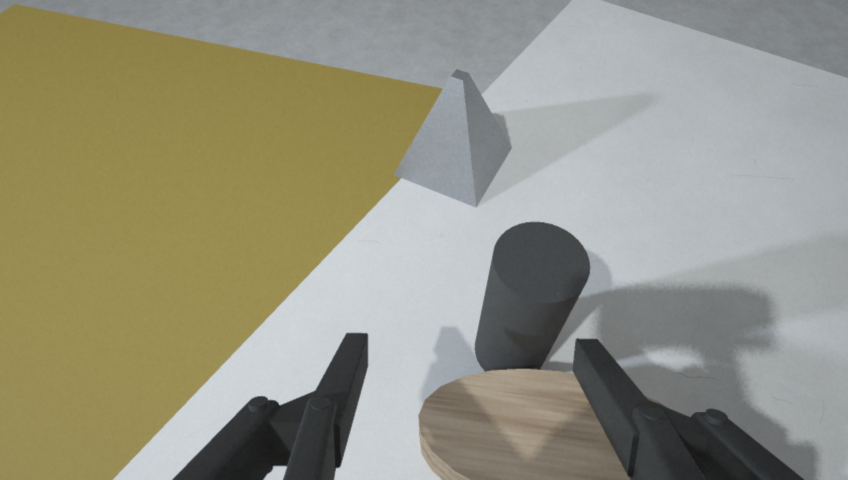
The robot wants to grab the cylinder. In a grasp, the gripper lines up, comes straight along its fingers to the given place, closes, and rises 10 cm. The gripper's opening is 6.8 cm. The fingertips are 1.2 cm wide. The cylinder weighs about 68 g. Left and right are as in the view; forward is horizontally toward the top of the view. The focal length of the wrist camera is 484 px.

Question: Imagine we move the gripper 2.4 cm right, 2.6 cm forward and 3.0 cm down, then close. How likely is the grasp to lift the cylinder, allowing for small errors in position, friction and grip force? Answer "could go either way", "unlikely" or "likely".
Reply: likely

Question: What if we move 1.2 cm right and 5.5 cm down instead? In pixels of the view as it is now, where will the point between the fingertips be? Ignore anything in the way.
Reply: (489, 402)

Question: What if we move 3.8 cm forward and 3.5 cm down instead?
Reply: (459, 300)

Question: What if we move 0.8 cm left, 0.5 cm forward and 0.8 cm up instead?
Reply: (446, 328)

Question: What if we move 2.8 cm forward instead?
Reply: (466, 280)

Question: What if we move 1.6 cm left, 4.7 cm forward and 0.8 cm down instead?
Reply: (423, 249)

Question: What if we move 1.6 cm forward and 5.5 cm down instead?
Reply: (459, 365)

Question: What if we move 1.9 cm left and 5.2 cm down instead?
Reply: (417, 400)

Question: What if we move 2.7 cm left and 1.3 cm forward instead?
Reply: (391, 317)
